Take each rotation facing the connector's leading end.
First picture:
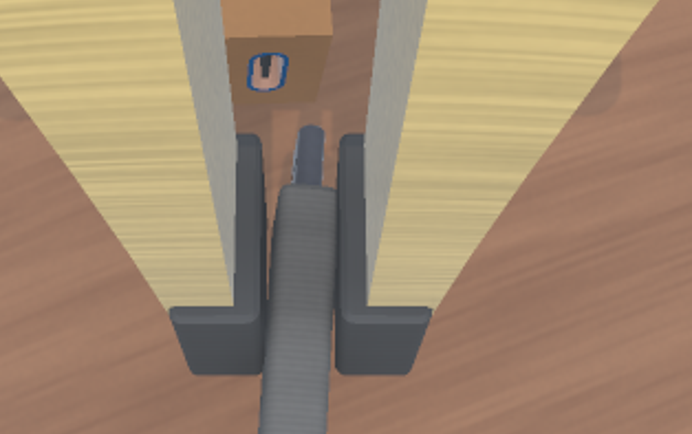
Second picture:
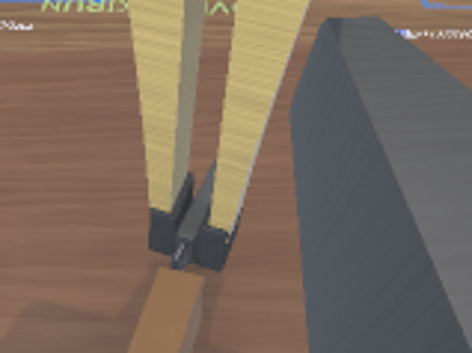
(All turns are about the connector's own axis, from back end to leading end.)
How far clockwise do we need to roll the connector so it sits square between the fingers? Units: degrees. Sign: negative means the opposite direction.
5
